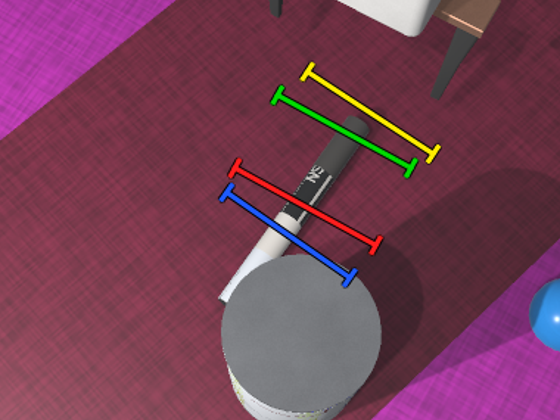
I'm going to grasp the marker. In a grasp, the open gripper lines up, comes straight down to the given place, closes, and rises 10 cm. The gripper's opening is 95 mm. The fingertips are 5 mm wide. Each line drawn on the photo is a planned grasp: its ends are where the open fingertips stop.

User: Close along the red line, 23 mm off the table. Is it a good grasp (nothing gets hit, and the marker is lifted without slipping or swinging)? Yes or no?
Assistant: No
